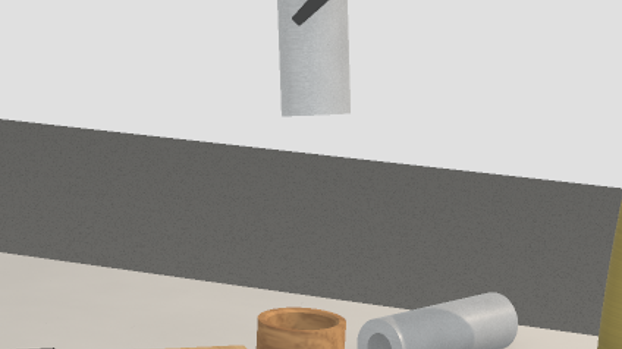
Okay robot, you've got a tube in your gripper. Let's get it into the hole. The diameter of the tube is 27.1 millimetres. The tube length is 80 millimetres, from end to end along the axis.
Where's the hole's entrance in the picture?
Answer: (301, 319)
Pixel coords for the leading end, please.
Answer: (316, 114)
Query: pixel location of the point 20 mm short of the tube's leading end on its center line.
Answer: (314, 62)
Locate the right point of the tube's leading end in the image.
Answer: (350, 113)
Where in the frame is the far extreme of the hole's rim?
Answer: (302, 310)
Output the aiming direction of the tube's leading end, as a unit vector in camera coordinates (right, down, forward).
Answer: [0.04, 0.98, 0.18]
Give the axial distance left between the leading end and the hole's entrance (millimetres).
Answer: 83
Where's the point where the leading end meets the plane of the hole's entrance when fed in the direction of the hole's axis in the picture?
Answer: (304, 318)
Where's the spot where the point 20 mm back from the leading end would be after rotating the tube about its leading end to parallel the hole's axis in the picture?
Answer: (319, 62)
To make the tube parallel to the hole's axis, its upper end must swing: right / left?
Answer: Right
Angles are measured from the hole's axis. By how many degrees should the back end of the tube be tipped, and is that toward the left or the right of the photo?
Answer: 5.3°, toward the right.
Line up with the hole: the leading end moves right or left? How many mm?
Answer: 1 mm left
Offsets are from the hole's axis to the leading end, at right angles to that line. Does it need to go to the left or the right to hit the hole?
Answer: left
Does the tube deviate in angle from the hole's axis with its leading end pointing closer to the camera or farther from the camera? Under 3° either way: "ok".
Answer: Closer
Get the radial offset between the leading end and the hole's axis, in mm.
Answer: 1
